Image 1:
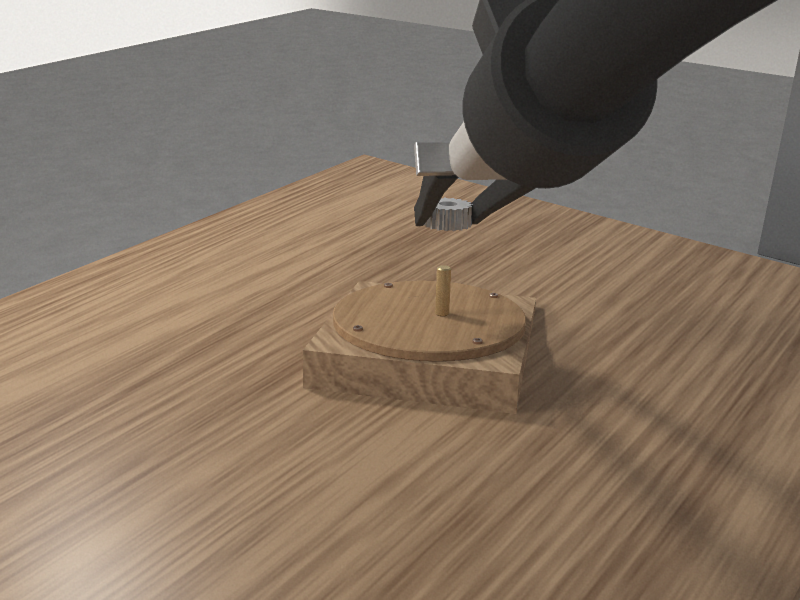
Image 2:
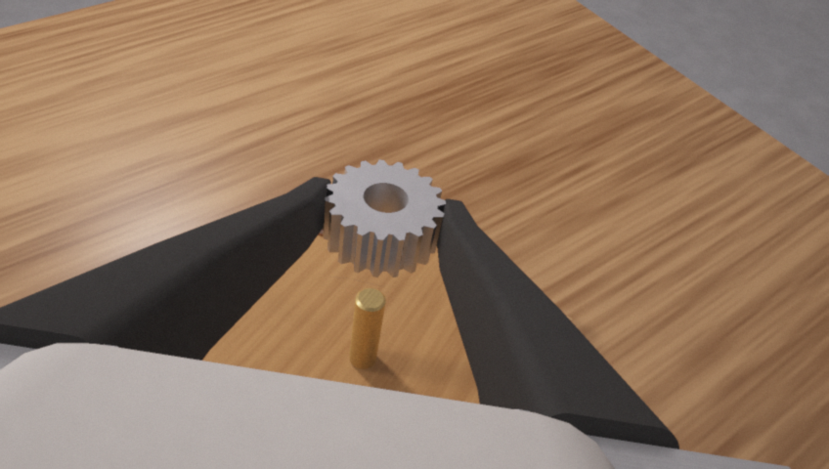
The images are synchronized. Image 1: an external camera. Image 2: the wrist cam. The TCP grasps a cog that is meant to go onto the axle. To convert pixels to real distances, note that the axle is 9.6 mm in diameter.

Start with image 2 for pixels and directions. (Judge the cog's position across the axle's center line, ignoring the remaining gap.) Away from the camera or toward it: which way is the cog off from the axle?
toward
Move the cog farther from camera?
Yes
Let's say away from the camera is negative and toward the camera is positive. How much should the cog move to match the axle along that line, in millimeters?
-1.9 mm
